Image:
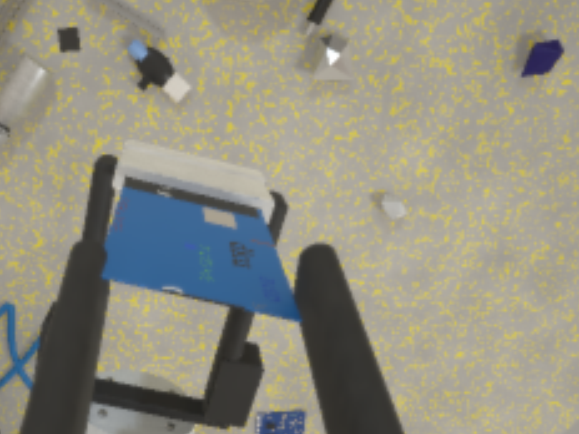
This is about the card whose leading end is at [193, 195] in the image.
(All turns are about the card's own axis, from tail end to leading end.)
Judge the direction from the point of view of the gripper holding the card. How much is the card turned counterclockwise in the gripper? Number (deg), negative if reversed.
-12.9
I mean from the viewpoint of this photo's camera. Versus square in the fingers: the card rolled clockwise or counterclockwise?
Clockwise
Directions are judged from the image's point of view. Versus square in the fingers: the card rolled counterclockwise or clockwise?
Clockwise
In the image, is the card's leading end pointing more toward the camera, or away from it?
Away
